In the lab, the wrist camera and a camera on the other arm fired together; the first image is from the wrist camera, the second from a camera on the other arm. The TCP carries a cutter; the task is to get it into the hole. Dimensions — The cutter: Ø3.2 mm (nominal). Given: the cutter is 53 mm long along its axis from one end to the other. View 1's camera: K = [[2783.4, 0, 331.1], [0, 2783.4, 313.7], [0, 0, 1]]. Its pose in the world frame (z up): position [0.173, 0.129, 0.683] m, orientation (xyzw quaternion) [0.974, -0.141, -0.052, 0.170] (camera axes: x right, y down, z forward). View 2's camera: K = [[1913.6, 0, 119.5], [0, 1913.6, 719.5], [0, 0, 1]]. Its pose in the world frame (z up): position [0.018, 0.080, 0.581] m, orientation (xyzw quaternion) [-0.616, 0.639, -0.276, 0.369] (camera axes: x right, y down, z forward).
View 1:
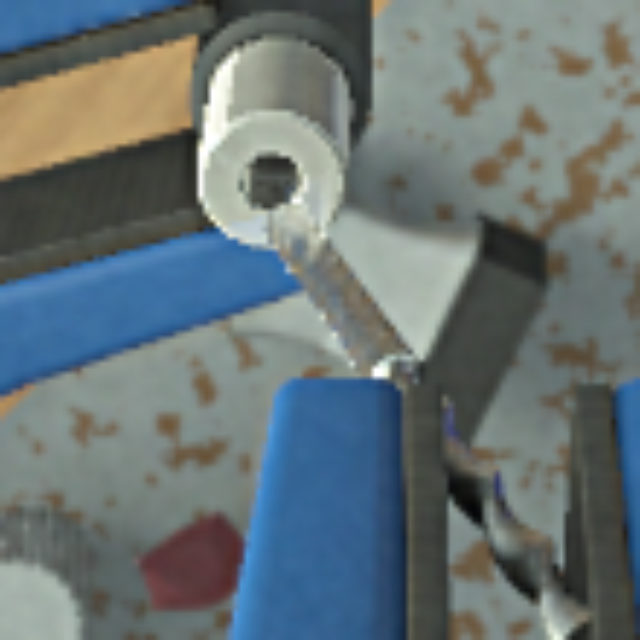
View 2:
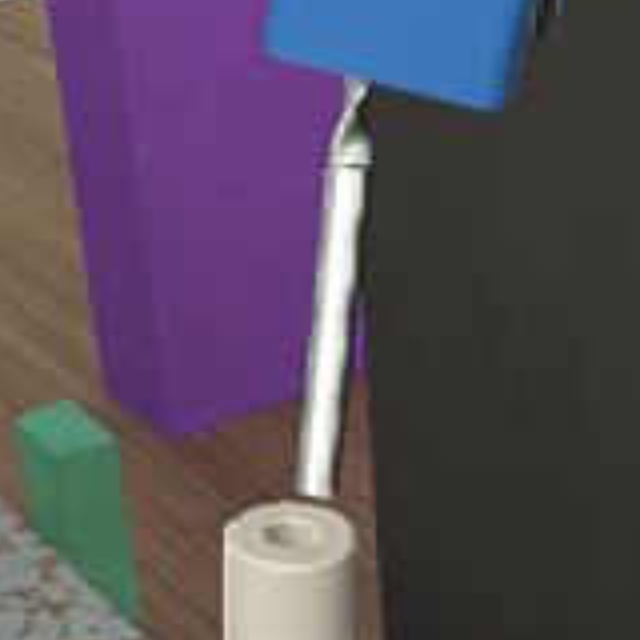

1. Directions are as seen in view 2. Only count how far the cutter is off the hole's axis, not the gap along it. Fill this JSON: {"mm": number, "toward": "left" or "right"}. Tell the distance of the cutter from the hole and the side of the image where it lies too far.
{"mm": 1.8, "toward": "right"}

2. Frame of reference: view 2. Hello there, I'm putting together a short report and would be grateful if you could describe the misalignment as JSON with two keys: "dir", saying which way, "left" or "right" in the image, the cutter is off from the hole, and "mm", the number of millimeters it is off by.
{"dir": "right", "mm": 1.8}

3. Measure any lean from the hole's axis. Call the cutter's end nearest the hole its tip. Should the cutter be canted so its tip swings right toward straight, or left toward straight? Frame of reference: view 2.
Right

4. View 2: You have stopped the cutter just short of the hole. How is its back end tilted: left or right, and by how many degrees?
Right, 4°

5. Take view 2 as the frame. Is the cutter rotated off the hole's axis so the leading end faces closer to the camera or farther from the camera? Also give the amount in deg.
18° closer

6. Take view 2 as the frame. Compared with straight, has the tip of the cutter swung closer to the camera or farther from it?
closer

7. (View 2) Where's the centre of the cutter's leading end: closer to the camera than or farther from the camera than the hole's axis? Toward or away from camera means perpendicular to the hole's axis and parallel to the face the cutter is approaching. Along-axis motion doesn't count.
farther

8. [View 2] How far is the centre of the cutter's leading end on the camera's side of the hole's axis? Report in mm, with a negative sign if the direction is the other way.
-0.6
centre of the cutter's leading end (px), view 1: (286, 224)
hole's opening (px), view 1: (272, 183)
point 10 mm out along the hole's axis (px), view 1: (266, 245)
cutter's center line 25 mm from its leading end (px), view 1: (407, 390)
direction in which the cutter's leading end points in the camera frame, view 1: [-0.29, -0.41, 0.86]
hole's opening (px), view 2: (290, 532)
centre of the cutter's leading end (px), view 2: (316, 494)
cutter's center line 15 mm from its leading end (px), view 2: (337, 289)
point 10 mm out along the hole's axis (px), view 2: (294, 411)
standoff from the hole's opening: 3.0 mm
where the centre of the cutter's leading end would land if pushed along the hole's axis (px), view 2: (315, 529)
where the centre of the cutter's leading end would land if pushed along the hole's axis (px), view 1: (288, 205)

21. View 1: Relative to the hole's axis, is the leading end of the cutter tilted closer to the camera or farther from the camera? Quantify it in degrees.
2° farther

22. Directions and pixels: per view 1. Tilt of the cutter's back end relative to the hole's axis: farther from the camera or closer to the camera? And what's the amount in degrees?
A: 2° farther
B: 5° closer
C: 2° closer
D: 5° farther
C

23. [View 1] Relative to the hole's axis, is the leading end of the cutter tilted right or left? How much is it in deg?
18° left

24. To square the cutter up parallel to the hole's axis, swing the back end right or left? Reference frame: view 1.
left
